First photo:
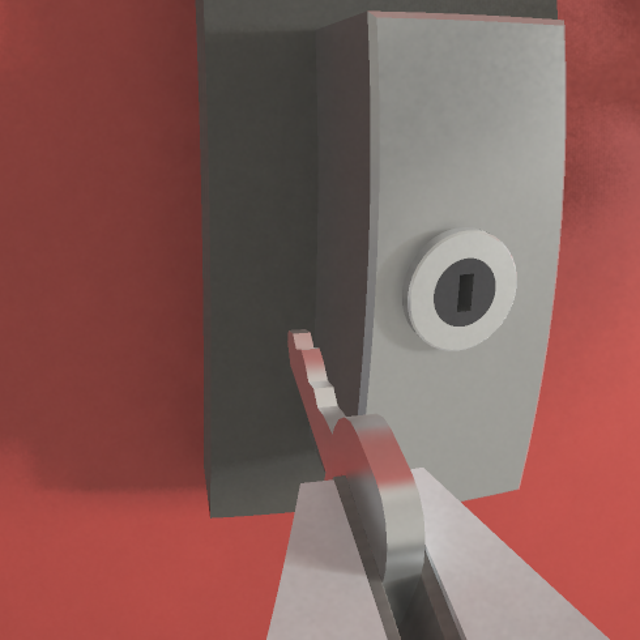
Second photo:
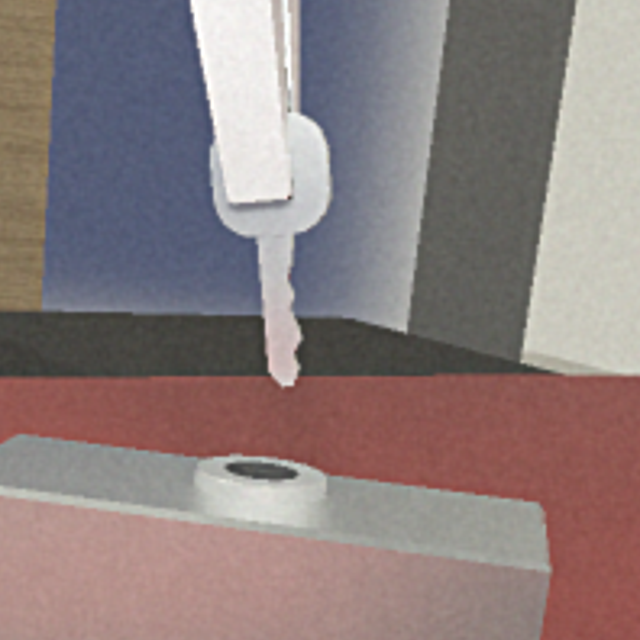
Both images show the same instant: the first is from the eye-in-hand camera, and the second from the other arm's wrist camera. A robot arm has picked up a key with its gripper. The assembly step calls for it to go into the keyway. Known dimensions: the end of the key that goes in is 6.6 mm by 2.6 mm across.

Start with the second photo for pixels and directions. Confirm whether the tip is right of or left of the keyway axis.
right
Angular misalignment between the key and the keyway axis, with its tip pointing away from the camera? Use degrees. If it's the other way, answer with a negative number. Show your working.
If it were straight, the key would be seen about 81° from end-on
It's seen about 82° from end-on
Its tail end leans 82 - 81 = 1° away from the camera, so its tip points toward the camera
So: -1
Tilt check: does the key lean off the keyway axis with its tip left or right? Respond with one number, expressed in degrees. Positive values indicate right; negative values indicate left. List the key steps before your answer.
Tip at (288, 385)
30 mm back along its center line: (275, 222)
If it were straight, that would be at (305, 222)
The difference has a component of 30.6 px left
At about 5.48 px/mm, that's 30.6 / 5.48 = 5.6 mm
Its tail end leans asin(5.6 / 30) = 11° that way, so its tip points right
So: 11
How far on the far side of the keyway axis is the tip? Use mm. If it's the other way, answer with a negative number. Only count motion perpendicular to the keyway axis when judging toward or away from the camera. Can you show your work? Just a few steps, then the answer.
The second photo: tip at (288, 385), keyway at (261, 470)
The first photo: tip at (296, 335), keyway at (465, 292)
Let g be the gap along the axis, d the offset away from the second photo's camera, and s the offset to the right in the second photo
s ≈ 3.2 mm
In the second photo it looks 16.6 mm out along the axis: 0.97 g + 0.22 d = 16.6
In the first photo it looks -17.4 mm out along the axis: 0.54 g - 0.63 d - 0.56 s = -17.4
Solving: g = 9.6 mm, d = 33.0 mm
So: 33.0
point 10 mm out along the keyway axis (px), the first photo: (491, 310)
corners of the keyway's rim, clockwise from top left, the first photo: (459, 274), (473, 273), (470, 310), (456, 312)
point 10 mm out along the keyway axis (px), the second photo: (267, 412)
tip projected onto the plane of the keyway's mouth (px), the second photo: (283, 434)
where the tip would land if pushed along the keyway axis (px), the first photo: (284, 314)
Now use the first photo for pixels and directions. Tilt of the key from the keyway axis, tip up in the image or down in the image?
up
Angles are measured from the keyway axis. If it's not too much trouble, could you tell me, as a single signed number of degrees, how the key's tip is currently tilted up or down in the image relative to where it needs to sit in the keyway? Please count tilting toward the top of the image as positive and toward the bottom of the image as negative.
+11°
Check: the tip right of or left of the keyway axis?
left
